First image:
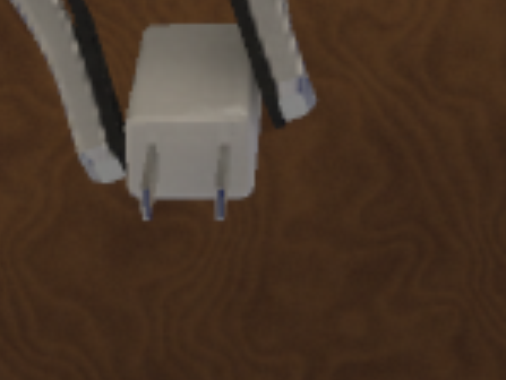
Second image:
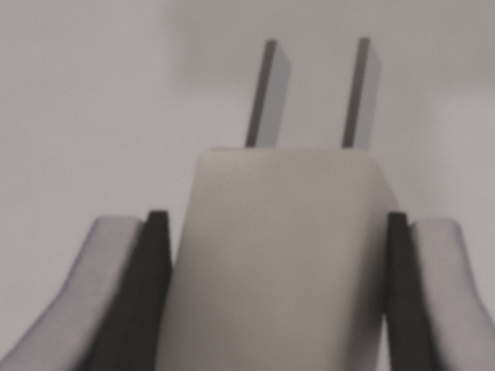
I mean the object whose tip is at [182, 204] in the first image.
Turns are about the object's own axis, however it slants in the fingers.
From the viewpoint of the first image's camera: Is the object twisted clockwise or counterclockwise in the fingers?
Clockwise

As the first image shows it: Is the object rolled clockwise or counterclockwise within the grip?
Clockwise

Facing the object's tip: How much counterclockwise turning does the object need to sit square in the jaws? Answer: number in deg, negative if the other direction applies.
17

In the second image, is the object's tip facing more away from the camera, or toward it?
Away
